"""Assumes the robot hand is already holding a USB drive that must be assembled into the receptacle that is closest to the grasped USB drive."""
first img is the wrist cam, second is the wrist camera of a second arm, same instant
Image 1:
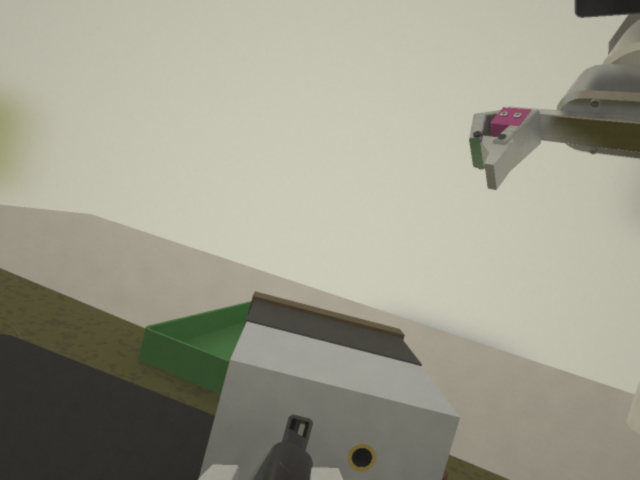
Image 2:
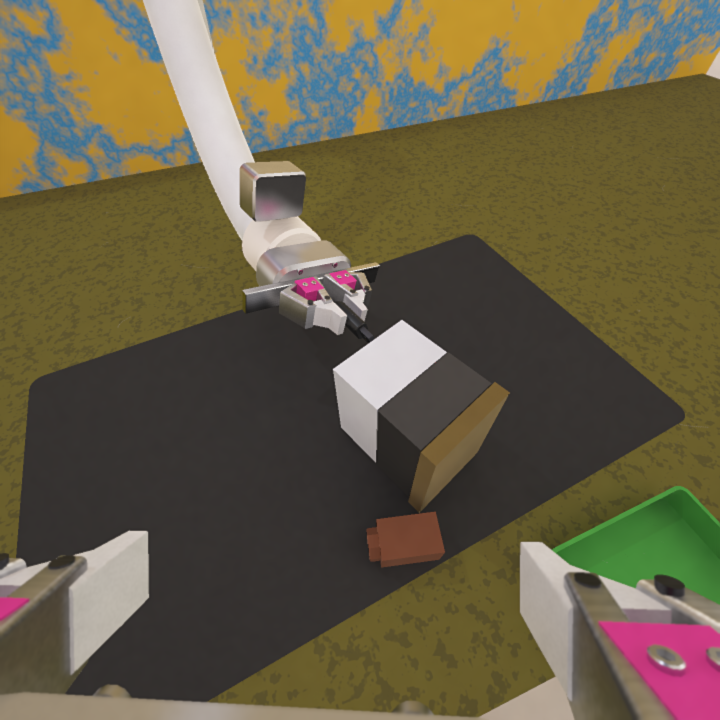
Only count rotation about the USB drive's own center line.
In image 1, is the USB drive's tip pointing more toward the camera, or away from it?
Away

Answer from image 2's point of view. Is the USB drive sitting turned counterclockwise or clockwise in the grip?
Counterclockwise
